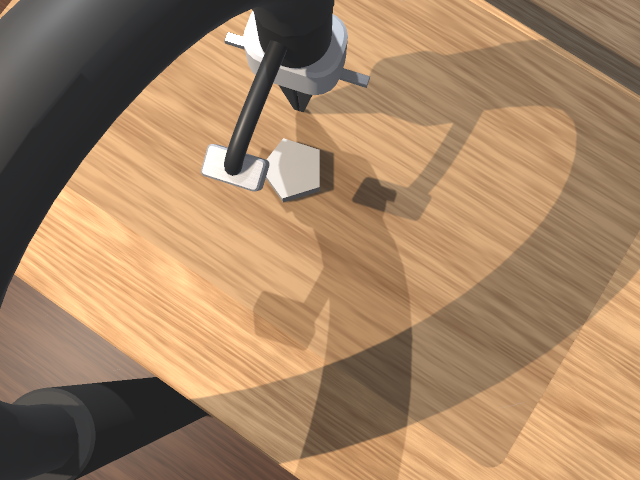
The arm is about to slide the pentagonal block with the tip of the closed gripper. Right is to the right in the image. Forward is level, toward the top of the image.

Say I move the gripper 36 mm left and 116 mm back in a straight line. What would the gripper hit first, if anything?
The pentagonal block
